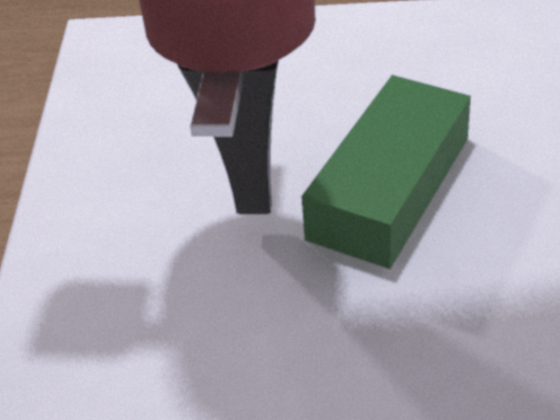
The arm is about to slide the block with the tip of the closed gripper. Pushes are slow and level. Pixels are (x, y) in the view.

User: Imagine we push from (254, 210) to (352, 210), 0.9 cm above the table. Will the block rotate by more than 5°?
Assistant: Yes.

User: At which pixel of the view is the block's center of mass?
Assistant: (391, 165)

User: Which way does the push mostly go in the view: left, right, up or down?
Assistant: right
